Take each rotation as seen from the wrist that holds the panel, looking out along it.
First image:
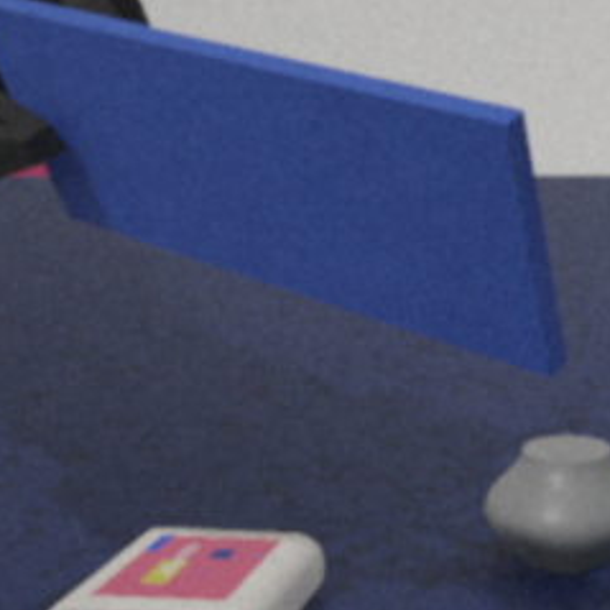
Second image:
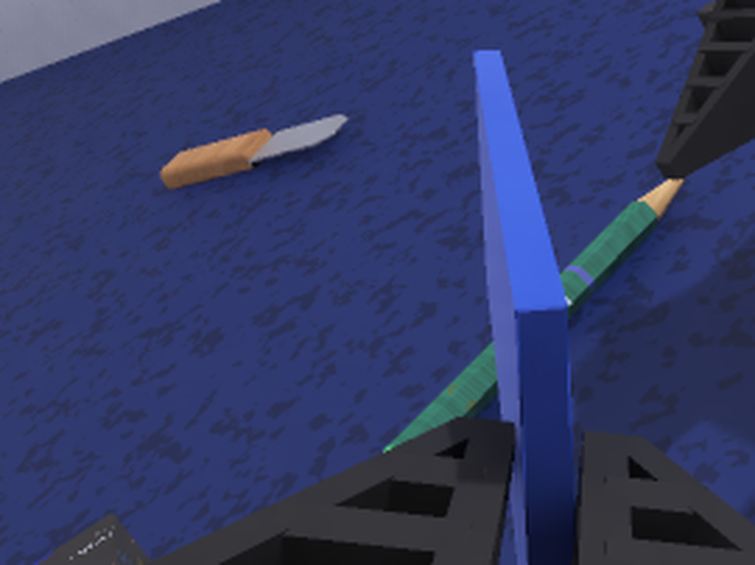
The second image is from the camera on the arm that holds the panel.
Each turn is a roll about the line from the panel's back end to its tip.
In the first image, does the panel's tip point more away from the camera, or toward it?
Toward
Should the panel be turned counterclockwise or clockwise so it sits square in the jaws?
Clockwise
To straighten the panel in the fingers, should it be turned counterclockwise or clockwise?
Clockwise
